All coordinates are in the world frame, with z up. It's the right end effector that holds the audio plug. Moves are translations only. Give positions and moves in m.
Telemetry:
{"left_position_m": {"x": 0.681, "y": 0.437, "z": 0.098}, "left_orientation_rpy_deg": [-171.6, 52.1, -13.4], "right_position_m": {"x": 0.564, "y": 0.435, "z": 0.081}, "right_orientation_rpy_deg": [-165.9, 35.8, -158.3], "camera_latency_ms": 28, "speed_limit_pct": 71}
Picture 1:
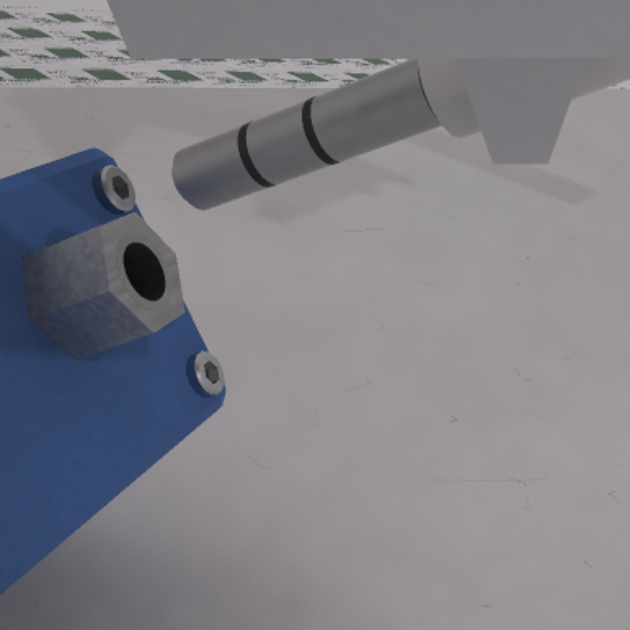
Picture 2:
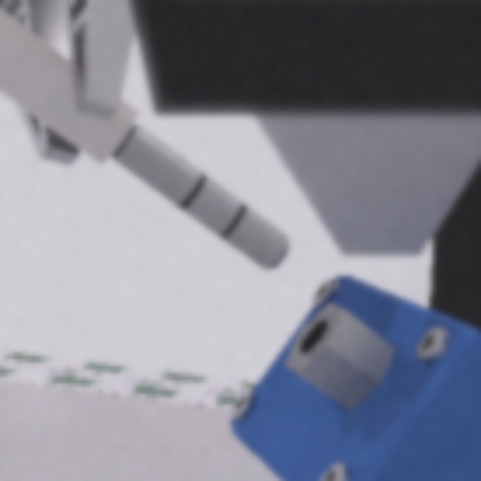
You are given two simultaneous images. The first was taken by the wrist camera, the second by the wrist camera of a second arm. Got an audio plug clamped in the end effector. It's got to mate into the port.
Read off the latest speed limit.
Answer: 71%

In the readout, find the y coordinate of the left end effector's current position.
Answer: 0.437 m
